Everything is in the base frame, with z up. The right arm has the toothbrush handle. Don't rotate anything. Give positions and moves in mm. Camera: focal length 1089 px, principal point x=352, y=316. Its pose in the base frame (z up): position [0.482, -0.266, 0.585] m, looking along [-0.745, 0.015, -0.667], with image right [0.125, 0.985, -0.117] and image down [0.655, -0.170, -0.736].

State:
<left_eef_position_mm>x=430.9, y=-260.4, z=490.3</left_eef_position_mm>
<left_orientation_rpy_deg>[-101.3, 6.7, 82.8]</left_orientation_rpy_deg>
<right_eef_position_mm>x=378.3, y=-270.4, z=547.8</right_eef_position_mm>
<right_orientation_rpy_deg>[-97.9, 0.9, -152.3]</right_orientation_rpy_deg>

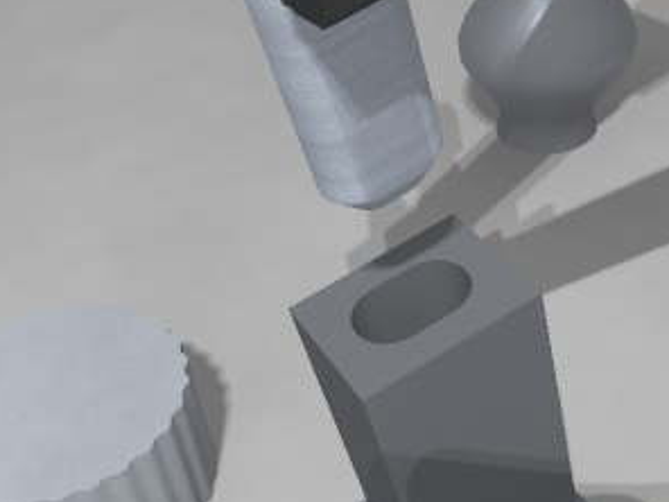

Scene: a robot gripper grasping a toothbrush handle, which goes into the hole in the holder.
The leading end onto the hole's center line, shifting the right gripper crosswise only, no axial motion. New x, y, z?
x=377.2, y=-271.6, z=547.7
